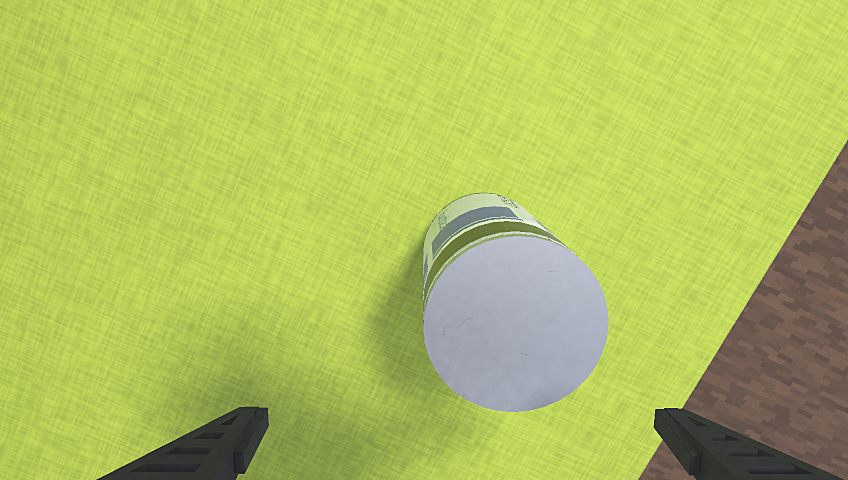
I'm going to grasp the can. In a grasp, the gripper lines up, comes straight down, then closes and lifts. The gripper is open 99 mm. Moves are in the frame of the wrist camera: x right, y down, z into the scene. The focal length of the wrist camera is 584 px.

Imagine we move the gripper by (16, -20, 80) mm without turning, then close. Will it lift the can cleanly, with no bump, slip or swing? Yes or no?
Yes

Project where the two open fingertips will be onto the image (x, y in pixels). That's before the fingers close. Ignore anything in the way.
(363, 303) and (615, 304)

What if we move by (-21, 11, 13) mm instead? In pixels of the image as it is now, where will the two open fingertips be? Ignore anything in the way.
(206, 443) and (560, 444)

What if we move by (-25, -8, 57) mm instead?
(241, 345) and (520, 346)

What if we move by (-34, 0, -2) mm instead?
(131, 418) and (521, 419)
